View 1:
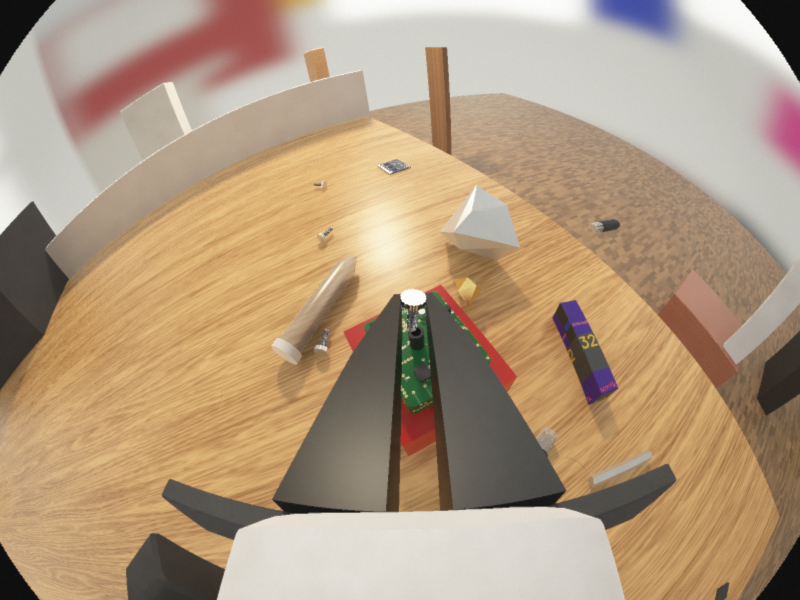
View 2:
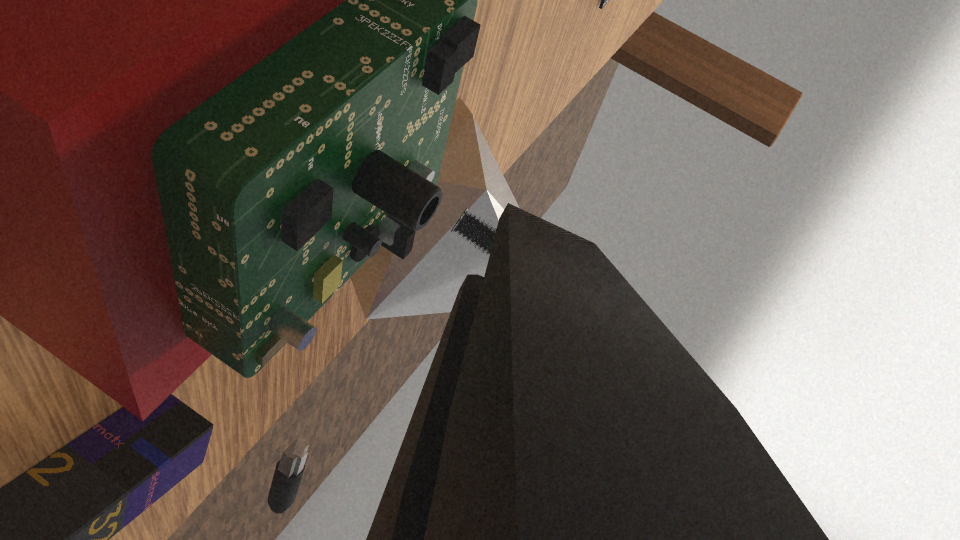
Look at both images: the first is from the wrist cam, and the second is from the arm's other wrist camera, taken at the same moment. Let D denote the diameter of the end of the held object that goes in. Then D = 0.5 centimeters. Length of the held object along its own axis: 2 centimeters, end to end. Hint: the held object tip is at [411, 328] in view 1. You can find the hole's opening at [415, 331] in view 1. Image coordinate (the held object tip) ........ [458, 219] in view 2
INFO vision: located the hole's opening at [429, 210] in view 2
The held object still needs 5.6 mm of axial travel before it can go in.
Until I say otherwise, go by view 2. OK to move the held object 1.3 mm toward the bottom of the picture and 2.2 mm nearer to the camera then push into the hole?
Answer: No. That move goes the wrong way. Tilt the held object's back end 14° nearer to the camera, pivoting on its leading end. Shift the held object 1.3 mm toward the bottom of the picture and 2.2 mm further from the camera. Then guide it straight in.
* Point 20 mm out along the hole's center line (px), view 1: [413, 309]
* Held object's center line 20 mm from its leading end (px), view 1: [413, 297]
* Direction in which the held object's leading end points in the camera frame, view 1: [-0.02, 0.76, 0.66]
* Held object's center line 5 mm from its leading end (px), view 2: [483, 236]
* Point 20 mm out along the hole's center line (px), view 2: [530, 274]
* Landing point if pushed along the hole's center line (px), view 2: [430, 202]
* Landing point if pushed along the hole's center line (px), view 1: [412, 334]
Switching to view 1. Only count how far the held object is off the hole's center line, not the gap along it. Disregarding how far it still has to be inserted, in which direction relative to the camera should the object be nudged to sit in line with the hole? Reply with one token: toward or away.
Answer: away
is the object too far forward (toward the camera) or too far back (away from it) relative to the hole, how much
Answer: too far forward, 1.3 mm
